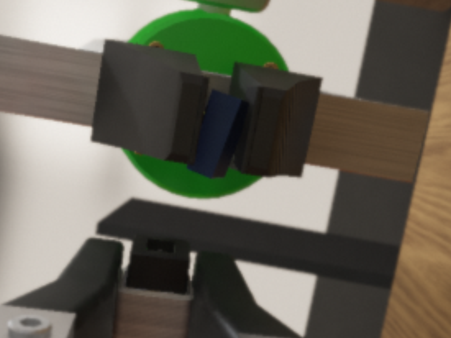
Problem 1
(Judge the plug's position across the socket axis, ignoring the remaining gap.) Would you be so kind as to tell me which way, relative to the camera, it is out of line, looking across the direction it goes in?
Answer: Toward the camera
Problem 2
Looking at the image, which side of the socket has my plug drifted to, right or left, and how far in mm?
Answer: Right, 6.9 mm
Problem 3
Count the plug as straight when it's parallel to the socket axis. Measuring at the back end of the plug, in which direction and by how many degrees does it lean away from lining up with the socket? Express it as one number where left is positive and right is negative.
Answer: -13°
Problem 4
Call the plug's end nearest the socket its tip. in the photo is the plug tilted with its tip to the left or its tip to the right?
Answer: left
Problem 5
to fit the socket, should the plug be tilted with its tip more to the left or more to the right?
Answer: right
